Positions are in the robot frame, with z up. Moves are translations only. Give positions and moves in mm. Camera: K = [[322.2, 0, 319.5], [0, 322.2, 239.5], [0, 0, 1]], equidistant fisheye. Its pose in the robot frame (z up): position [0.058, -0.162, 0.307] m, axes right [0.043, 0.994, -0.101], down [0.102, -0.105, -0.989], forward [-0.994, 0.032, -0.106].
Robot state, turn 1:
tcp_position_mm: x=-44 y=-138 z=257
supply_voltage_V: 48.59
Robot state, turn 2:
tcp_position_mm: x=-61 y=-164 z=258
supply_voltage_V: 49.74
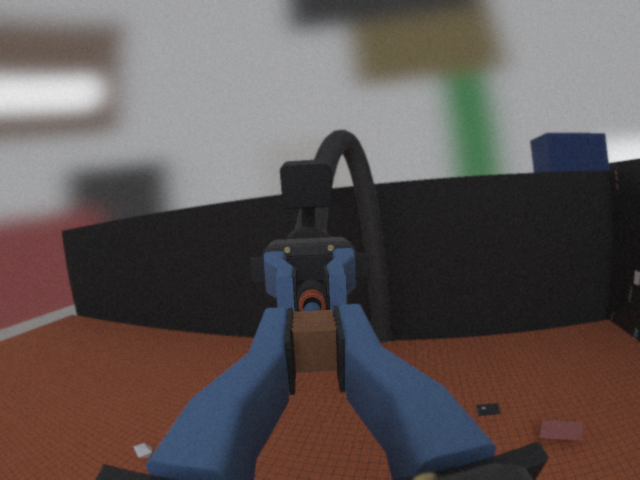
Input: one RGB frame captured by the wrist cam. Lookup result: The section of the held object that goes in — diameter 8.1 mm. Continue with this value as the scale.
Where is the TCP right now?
x=-61 y=-164 z=258

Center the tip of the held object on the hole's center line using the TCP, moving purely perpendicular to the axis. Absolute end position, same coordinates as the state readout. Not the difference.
x=-61 y=-164 z=258
